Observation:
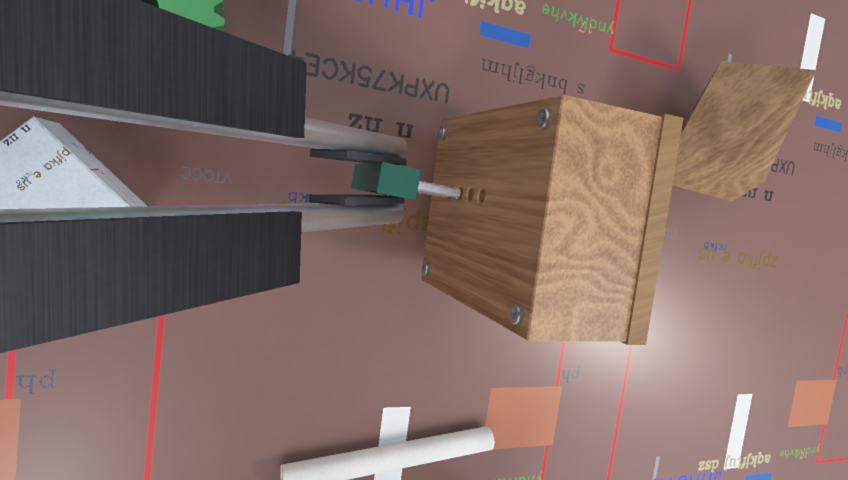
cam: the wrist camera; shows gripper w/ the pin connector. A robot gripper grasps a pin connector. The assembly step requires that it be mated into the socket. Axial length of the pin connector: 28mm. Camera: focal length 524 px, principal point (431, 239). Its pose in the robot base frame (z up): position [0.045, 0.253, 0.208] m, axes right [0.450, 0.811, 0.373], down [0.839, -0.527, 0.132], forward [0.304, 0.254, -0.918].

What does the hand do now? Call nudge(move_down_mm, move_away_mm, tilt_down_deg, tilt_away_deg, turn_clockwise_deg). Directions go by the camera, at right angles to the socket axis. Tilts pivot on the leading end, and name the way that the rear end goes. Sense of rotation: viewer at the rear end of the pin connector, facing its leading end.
nudge(-0.3, -7.0, 4, 0, 1)
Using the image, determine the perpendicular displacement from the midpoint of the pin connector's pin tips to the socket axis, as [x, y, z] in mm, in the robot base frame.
[-0.3, 0.2, 7.0]
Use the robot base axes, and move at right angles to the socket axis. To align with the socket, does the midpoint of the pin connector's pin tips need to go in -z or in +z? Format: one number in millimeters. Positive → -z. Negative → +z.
-7.0
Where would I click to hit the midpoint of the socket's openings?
(464, 193)
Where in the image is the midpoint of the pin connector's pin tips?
(443, 192)
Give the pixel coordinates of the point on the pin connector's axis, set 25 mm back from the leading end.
(372, 178)
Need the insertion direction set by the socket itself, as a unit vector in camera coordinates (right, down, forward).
[0.92, 0.08, 0.39]
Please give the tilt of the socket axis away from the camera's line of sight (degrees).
64°
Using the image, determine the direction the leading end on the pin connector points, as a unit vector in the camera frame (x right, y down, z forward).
[0.91, 0.14, 0.39]
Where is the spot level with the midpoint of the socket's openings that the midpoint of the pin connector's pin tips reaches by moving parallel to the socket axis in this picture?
(455, 193)
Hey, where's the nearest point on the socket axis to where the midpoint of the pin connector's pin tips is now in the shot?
(451, 192)
